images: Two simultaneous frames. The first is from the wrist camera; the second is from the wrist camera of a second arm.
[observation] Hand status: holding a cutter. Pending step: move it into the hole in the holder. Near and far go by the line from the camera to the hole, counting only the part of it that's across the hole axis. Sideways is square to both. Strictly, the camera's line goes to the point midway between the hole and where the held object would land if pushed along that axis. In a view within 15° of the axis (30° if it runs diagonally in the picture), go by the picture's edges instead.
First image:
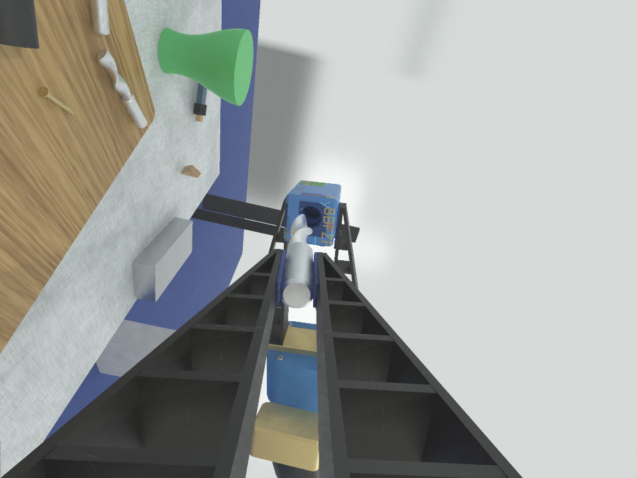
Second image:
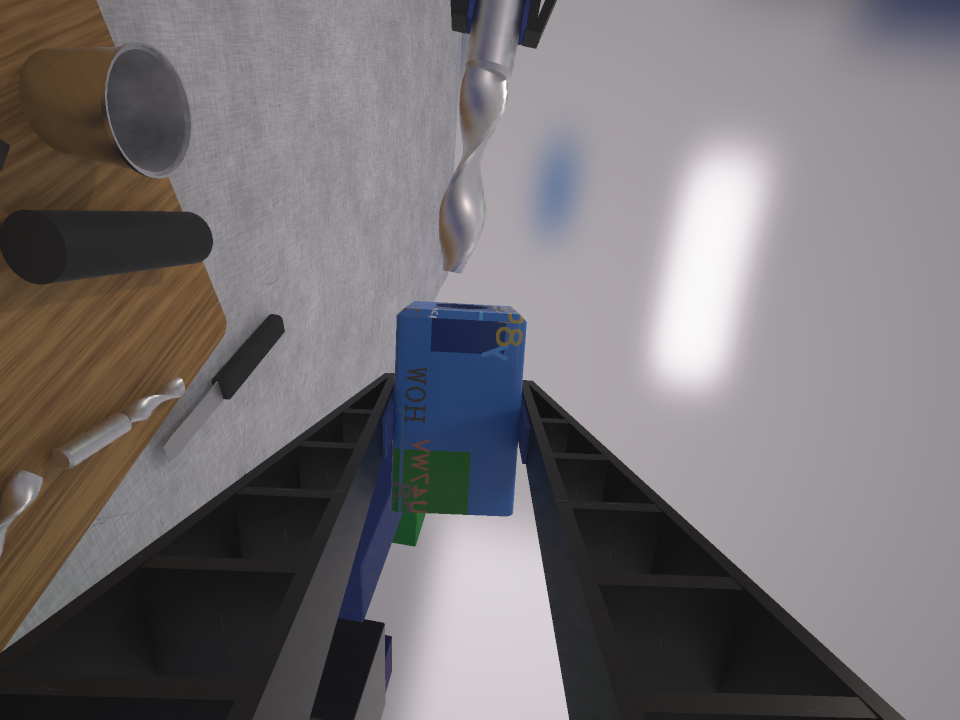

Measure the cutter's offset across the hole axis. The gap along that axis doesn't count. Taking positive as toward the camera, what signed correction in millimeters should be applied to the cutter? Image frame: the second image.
-1.5 mm
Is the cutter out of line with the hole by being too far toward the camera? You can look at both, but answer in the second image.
Yes
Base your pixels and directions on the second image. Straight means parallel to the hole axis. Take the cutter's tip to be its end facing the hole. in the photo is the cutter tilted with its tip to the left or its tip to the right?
left
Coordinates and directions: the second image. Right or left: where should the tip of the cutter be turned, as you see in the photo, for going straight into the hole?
right
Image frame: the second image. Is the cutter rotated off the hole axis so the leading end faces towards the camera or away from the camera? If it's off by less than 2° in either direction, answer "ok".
ok
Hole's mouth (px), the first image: (309, 217)
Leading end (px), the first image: (302, 223)
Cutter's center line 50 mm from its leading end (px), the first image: (299, 255)
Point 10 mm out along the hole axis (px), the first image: (307, 222)
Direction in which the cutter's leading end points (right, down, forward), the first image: [-0.02, -0.32, 0.95]
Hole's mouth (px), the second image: (462, 306)
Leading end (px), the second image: (452, 272)
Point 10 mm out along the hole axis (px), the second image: (464, 267)
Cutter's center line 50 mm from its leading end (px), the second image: (488, 67)
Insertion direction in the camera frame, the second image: [-0.06, 0.98, 0.17]
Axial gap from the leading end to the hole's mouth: 8.8 mm
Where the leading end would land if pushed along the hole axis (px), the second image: (450, 306)
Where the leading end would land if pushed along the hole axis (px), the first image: (304, 219)
